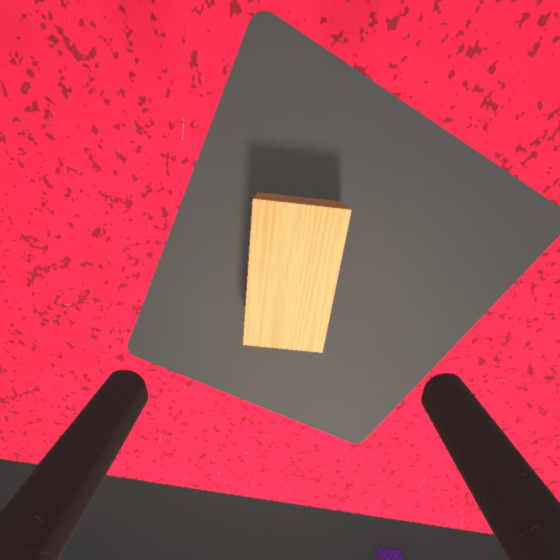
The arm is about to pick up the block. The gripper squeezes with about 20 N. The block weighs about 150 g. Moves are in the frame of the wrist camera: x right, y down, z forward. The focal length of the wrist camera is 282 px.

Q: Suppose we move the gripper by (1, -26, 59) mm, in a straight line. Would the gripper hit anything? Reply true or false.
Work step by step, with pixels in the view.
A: Path of the gripper's tip: (283, 388) to (284, 299)
Height above the table: 142 mm to 77 mm
Nothing is in the way.
Answer: false
